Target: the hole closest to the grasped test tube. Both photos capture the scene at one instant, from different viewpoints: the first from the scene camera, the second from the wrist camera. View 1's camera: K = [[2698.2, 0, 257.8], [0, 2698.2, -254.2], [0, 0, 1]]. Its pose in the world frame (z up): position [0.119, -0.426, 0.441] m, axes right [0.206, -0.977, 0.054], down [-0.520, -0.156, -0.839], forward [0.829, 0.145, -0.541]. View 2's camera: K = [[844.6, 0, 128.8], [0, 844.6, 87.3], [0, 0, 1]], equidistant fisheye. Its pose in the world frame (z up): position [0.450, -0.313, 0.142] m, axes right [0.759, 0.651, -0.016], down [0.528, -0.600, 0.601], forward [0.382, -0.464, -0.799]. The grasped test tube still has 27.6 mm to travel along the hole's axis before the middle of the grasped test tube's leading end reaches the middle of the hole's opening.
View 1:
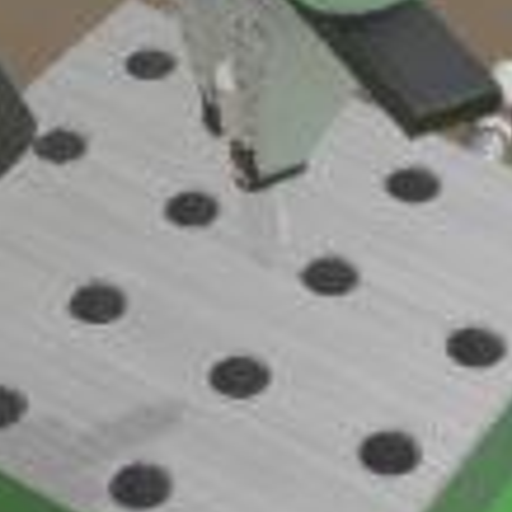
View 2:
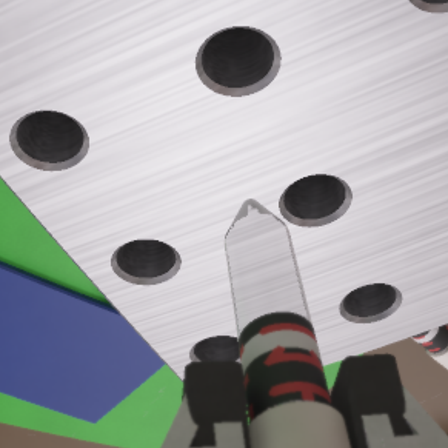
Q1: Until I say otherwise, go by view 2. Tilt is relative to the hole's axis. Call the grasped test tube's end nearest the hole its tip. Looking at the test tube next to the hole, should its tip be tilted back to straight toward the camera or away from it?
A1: Its tip should be tilted back toward the camera.
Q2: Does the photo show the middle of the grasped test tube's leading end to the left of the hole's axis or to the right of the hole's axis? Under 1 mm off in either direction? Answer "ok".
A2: left
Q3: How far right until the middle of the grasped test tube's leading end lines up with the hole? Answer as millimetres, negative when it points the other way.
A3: 1
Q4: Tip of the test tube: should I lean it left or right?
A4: Right.
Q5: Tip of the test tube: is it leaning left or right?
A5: Left.
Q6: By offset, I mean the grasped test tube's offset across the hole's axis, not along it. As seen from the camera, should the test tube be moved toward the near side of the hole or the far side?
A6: near
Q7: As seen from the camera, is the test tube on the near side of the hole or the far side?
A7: far
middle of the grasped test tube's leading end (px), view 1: (267, 268)
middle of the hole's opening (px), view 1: (238, 373)
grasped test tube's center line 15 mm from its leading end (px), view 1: (260, 216)
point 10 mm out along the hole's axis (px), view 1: (241, 338)
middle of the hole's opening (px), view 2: (238, 62)
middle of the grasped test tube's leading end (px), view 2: (250, 205)
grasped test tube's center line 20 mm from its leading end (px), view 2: (269, 301)
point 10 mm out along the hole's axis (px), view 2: (244, 100)
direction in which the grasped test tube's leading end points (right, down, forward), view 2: [0.00, -0.47, 0.88]
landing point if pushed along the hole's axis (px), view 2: (234, 86)
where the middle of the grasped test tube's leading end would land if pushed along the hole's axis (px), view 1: (259, 366)
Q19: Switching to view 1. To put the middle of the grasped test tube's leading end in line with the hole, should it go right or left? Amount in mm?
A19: 4 mm left
